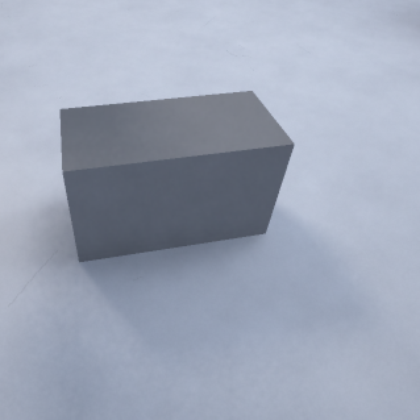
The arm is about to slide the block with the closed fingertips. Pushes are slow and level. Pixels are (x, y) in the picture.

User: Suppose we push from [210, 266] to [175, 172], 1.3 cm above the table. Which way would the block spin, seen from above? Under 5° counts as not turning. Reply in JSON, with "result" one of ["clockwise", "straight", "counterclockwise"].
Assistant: {"result": "counterclockwise"}
